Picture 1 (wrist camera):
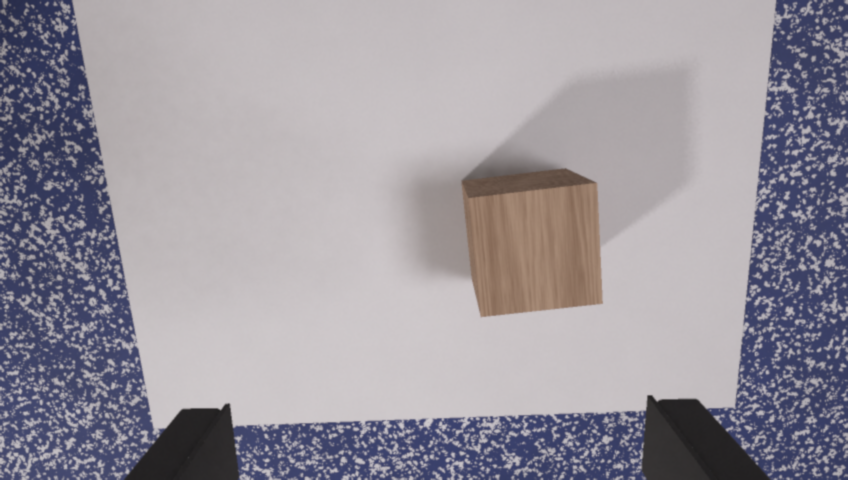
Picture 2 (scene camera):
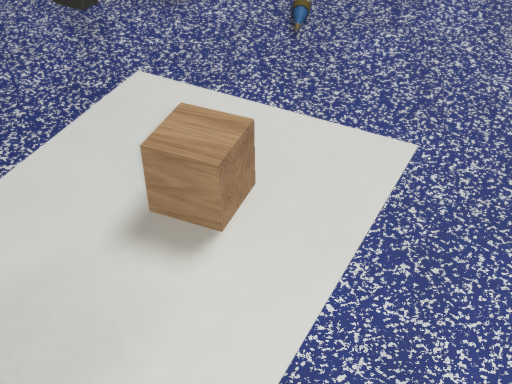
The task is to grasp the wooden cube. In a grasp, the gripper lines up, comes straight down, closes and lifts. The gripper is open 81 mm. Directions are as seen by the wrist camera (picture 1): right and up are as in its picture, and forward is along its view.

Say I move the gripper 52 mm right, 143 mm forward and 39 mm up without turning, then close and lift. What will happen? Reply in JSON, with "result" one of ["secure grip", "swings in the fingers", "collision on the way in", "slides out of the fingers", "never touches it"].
{"result": "secure grip"}
